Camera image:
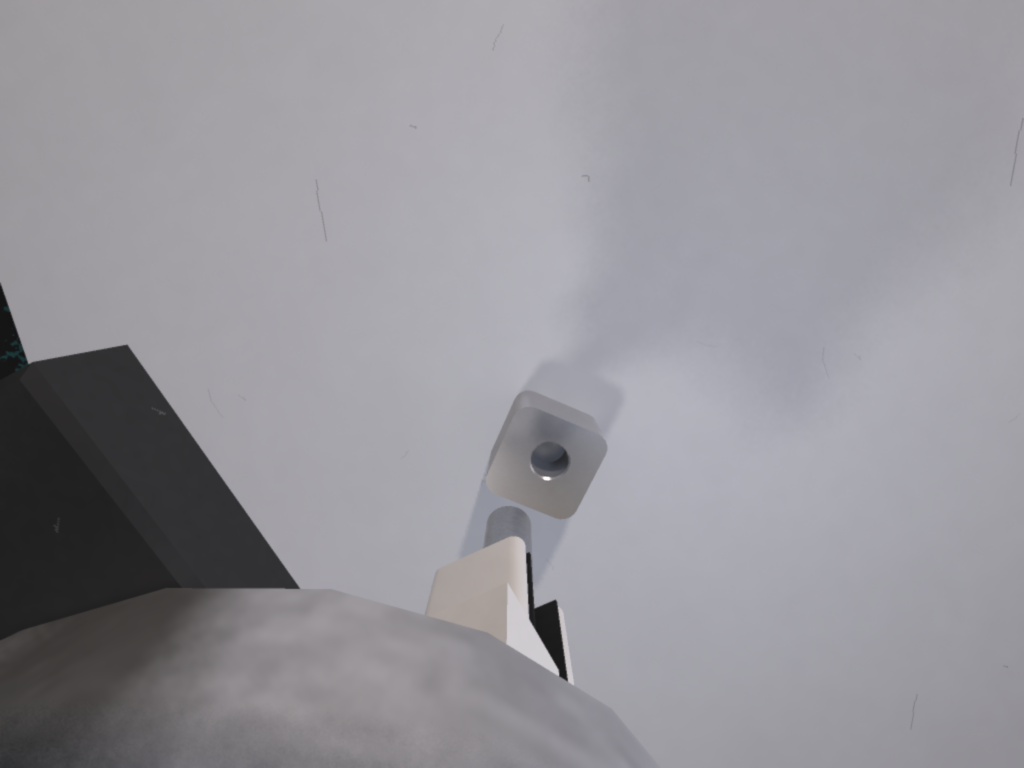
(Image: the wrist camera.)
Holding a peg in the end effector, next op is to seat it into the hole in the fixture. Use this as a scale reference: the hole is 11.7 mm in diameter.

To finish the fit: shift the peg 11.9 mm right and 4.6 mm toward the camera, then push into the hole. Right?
Yes. It's already straight, so go ahead.
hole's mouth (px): (549, 460)
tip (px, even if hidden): (509, 523)
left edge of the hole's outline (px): (530, 461)
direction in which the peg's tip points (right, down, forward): [0.02, -0.25, 0.97]
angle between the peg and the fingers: 2 deg
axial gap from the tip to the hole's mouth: 26.8 mm
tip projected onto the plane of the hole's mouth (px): (511, 475)
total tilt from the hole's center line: 0 deg
